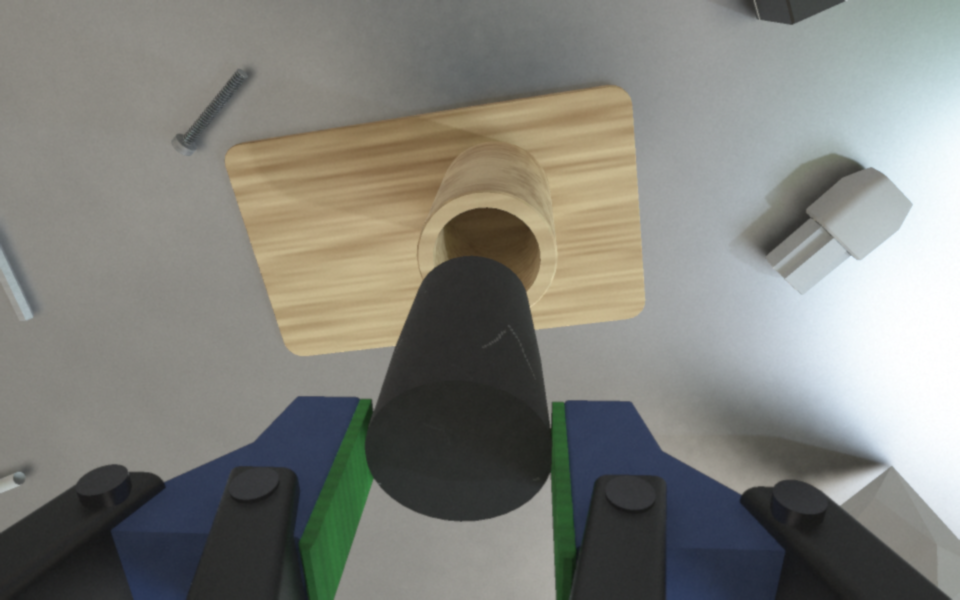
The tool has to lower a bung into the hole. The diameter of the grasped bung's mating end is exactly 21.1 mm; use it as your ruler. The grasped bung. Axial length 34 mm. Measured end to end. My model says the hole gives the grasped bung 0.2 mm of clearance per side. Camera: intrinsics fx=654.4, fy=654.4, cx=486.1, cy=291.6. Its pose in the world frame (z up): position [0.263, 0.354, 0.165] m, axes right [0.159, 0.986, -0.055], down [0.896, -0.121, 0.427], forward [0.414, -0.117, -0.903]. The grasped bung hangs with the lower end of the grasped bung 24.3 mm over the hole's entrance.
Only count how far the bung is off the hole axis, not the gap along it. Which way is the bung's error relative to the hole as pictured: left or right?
Left
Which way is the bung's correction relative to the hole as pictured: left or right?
Right
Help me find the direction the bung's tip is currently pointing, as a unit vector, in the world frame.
[-0.08, -0.01, -1.00]
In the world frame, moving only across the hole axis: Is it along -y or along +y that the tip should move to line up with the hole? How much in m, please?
+y, 0.0007 m
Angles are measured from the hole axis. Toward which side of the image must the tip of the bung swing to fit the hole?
Right
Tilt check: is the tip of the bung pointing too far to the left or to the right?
left
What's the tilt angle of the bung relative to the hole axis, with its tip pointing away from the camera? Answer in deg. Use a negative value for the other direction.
-4
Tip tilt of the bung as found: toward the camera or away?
As found, the tip is tilted 4° toward the camera.
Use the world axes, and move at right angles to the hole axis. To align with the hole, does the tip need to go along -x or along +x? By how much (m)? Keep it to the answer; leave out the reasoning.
+x, 0.0018 m
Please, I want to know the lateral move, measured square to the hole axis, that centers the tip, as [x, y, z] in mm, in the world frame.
[1.8, 0.7, 0.0]
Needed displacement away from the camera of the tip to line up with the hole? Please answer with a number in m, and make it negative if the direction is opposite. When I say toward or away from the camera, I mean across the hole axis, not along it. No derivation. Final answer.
0.0015
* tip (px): [472, 306]
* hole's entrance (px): [486, 259]
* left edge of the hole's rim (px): [433, 250]
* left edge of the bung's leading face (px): [416, 298]
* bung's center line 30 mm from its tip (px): [461, 430]
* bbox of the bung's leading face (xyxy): [416, 255, 528, 352]
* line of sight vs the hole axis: 23 deg
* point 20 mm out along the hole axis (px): [480, 303]
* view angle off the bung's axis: 31 deg
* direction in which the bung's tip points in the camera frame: [0.03, -0.50, 0.87]
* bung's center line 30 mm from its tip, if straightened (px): [454, 415]
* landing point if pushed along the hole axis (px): [481, 251]
